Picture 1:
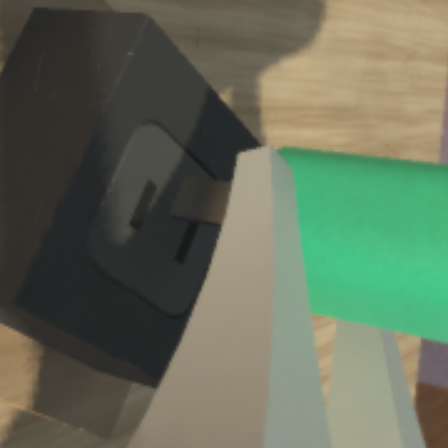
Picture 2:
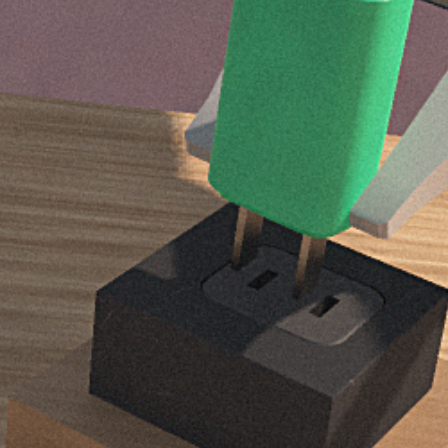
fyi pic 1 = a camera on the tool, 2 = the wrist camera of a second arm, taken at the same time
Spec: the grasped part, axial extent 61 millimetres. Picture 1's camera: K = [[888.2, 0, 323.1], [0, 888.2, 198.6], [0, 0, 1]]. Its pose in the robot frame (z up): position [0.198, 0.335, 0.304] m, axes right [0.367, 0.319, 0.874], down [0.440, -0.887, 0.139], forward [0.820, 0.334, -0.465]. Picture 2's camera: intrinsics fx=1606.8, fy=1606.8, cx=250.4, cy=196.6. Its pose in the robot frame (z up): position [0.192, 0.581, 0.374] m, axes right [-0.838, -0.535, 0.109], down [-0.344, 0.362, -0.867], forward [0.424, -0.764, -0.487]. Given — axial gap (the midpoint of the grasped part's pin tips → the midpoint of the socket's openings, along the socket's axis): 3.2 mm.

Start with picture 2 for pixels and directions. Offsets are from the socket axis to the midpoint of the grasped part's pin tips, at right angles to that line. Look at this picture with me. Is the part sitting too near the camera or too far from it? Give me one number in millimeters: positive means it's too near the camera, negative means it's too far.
+1.5 mm

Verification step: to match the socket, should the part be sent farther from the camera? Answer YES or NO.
YES

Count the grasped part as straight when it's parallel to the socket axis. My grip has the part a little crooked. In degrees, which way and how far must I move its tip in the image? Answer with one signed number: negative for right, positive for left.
-2°

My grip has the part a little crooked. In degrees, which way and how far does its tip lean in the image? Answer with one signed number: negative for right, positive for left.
2°

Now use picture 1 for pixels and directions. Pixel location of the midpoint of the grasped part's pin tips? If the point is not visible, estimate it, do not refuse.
(199, 215)

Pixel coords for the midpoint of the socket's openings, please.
(166, 223)

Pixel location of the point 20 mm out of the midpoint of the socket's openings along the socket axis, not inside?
(280, 245)

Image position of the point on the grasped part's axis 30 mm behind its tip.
(377, 245)

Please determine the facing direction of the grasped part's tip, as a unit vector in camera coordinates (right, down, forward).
[-0.86, -0.12, 0.49]

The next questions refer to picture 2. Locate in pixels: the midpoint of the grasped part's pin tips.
(273, 279)

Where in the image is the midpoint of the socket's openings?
(293, 292)

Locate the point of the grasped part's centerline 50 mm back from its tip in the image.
(319, 17)

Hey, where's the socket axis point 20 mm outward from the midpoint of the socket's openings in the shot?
(307, 193)

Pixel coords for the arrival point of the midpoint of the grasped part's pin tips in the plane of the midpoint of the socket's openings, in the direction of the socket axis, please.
(271, 294)

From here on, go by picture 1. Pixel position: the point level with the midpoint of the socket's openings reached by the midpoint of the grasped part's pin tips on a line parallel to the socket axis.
(182, 212)
